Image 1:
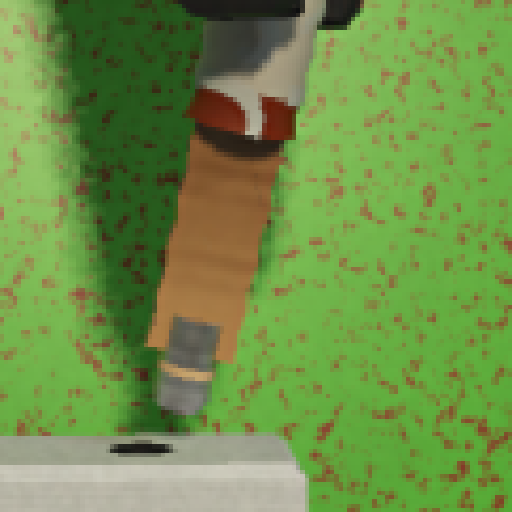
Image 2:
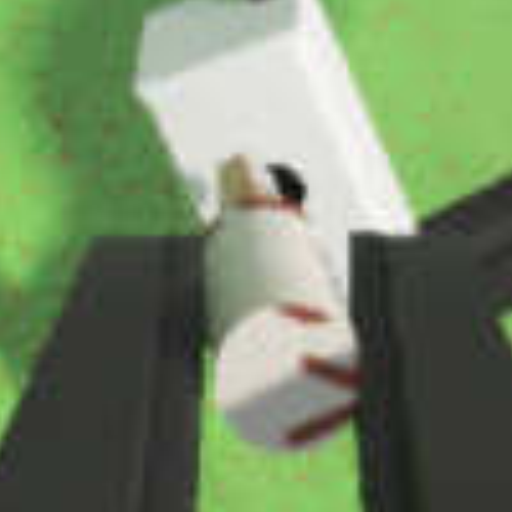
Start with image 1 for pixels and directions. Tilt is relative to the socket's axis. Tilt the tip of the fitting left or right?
Right
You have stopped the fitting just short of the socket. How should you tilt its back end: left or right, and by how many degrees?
Left, 12.5°
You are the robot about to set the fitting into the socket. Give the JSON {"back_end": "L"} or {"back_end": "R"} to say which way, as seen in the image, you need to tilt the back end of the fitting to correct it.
{"back_end": "L"}
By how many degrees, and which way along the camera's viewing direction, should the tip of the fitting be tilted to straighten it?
8.8° toward the camera
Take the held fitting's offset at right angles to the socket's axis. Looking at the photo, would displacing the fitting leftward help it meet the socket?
Yes
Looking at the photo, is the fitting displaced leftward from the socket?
No
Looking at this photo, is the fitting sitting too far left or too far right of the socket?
It's sitting too far right.
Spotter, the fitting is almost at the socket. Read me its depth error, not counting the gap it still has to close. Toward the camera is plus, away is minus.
-1.5 mm
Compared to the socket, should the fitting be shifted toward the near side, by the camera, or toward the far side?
Toward the near side, 1.5 mm.
